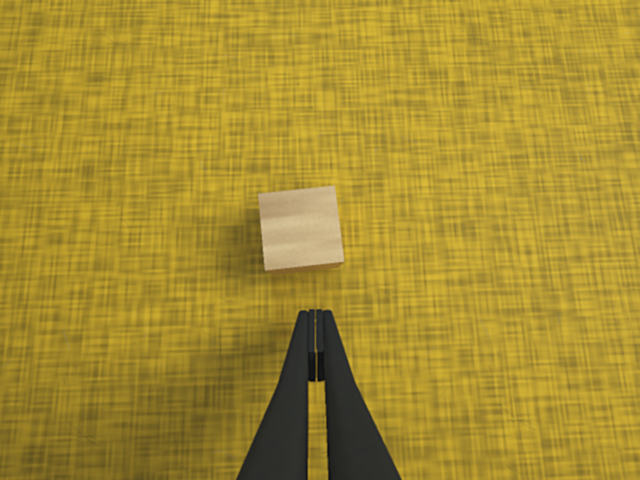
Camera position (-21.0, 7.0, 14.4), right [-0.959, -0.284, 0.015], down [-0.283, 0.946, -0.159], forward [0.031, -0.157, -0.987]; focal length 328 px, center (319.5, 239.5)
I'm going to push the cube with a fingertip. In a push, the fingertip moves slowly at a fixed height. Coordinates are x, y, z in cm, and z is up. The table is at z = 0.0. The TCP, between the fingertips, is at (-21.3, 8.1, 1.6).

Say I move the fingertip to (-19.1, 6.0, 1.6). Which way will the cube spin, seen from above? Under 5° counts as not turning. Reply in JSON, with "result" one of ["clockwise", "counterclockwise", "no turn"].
{"result": "clockwise"}
